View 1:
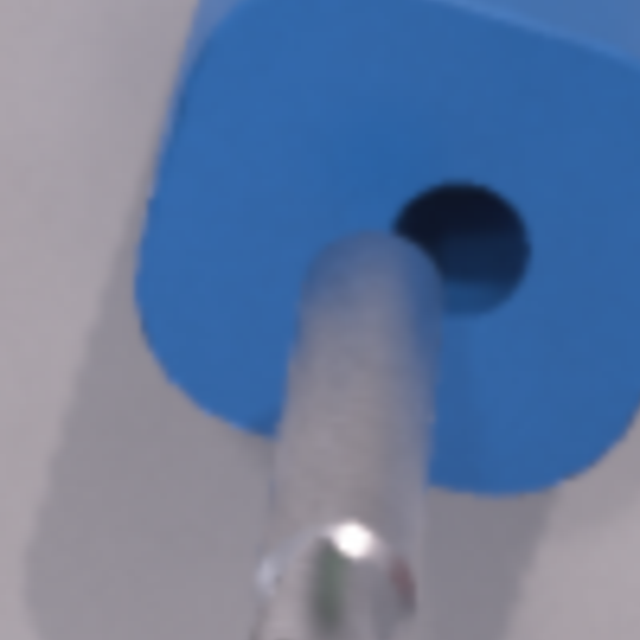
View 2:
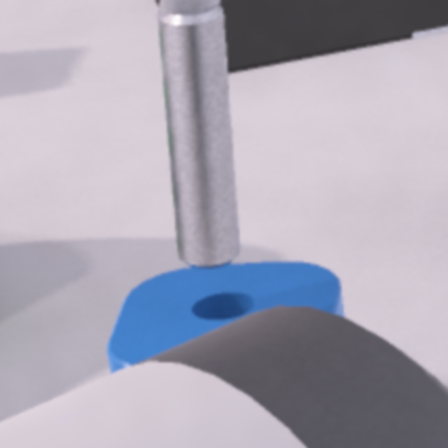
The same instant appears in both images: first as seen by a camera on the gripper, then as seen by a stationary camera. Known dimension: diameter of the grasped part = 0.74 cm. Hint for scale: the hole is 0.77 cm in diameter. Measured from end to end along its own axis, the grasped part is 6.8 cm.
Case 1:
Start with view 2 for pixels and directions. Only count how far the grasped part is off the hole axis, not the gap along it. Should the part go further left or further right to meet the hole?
right
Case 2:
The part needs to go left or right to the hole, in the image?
Right
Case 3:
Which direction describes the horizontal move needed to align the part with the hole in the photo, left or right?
Right
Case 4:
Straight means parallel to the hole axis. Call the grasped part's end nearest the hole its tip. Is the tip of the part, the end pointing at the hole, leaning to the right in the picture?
No
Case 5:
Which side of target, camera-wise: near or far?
Near.
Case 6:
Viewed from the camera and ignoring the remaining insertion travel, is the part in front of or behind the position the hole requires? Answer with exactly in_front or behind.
in_front
